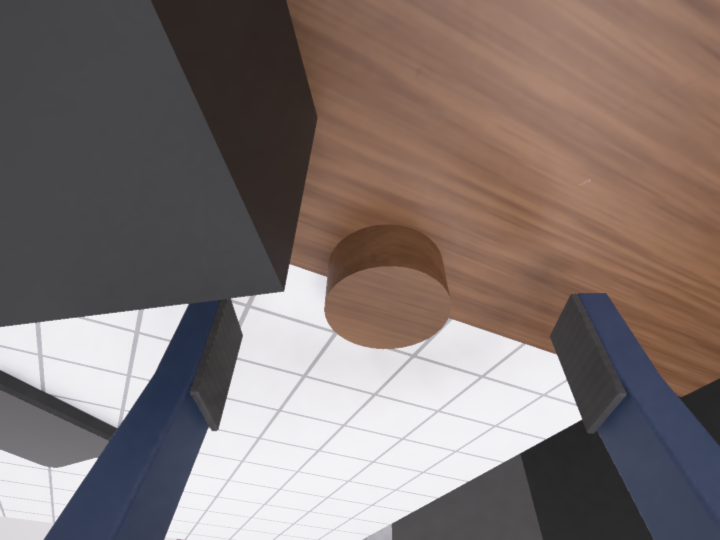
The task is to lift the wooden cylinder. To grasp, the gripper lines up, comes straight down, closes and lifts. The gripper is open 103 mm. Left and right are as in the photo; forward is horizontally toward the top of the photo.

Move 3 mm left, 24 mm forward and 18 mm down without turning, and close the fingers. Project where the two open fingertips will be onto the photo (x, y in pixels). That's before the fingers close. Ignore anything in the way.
[224, 219] and [555, 218]

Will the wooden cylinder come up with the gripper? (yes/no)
no
